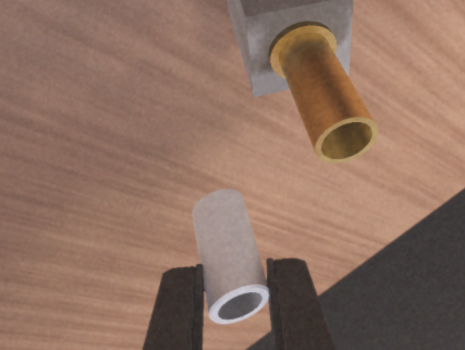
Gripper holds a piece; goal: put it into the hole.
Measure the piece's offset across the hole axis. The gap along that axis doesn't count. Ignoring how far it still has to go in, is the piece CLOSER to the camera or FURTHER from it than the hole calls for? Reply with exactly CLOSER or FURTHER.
FURTHER
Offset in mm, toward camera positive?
-4 mm
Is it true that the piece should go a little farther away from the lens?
No
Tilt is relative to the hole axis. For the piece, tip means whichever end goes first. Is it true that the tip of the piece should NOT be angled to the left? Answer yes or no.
yes
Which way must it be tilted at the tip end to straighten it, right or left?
right
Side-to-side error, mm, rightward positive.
-27 mm
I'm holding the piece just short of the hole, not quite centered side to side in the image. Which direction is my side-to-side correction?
Rightward.
